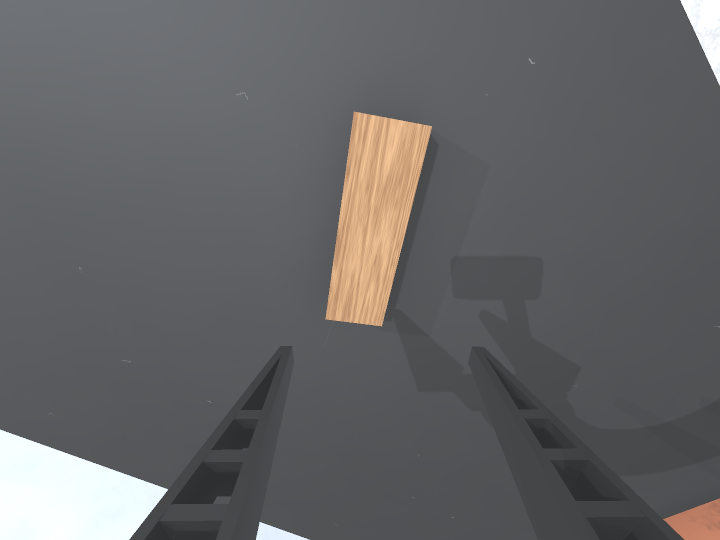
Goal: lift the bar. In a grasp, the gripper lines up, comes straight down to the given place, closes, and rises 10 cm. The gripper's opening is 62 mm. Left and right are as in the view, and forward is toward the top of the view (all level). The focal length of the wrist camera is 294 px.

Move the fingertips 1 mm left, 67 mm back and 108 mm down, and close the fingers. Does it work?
No

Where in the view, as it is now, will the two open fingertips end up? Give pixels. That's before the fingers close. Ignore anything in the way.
(326, 318) and (405, 318)

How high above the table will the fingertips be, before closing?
10 mm

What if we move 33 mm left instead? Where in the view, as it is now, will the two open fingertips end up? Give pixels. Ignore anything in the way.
(197, 355) and (375, 355)

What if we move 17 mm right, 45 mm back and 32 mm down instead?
(347, 374) and (465, 374)
